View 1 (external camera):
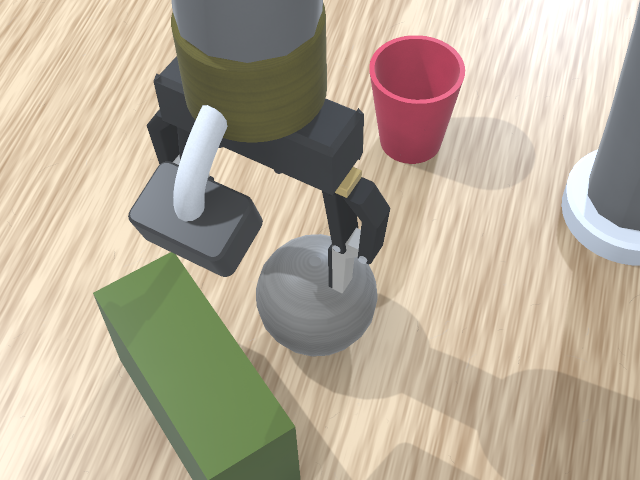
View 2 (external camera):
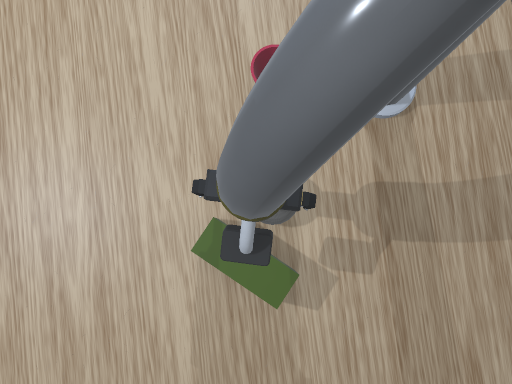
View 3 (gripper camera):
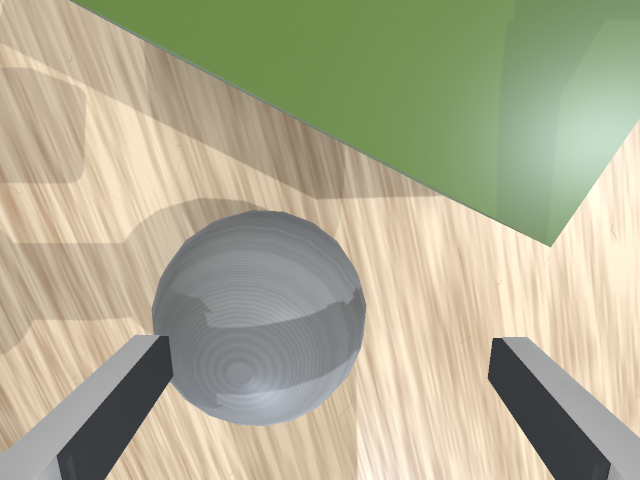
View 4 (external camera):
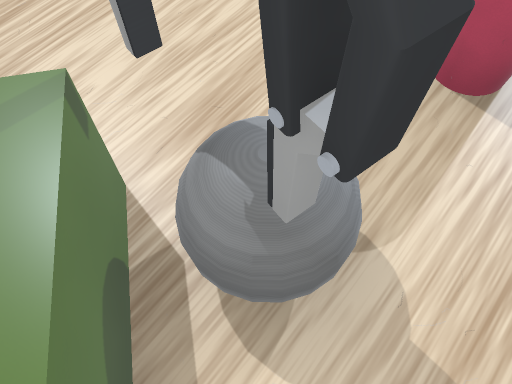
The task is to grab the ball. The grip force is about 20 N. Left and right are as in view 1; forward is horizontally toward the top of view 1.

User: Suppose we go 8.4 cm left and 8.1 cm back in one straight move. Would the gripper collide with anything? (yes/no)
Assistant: yes
